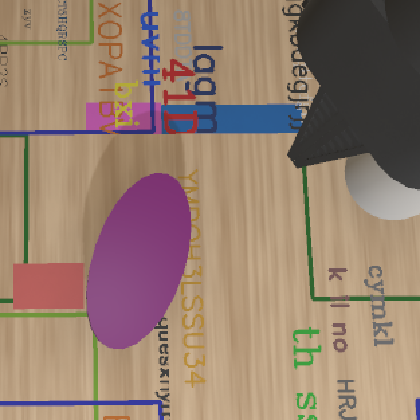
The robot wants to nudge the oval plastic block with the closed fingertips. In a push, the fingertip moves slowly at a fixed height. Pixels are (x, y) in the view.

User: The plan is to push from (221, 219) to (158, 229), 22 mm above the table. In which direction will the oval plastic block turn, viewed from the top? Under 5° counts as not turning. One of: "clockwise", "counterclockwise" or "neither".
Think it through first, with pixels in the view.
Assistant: In the view, it goes mostly left.
The center of mass is at (137, 261).
The push's line passes above the center of mass.
Pushing left, above the center of mass, turns it counterclockwise.
Answer: counterclockwise
